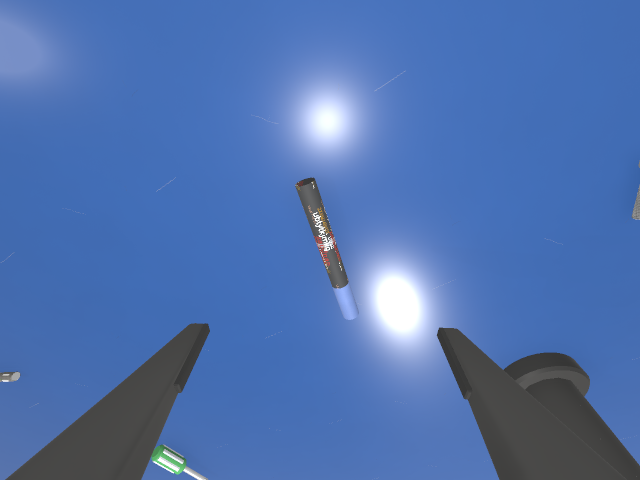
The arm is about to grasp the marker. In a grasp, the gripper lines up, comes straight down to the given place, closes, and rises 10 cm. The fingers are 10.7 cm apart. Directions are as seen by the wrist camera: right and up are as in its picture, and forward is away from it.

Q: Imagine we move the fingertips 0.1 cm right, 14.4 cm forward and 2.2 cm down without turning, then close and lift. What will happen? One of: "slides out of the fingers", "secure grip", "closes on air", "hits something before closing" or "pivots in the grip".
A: secure grip

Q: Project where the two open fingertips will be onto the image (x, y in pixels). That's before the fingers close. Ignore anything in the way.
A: [267, 304] and [377, 306]

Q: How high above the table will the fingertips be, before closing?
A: 0.7 cm

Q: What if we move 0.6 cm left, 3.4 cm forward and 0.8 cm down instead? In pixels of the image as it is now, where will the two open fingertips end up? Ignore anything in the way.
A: [221, 322] and [403, 326]

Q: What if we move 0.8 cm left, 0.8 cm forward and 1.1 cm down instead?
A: [201, 342] and [415, 346]

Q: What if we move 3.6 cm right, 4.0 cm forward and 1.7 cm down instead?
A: [294, 335] and [469, 338]

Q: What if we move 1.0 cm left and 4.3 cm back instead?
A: [127, 366] and [462, 373]

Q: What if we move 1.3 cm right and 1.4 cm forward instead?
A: [245, 318] and [451, 322]

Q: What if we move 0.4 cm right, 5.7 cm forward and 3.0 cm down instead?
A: [248, 345] and [407, 348]

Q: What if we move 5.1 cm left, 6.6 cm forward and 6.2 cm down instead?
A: [173, 385] and [325, 388]

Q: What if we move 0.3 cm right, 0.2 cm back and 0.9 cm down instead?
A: [214, 347] and [446, 351]
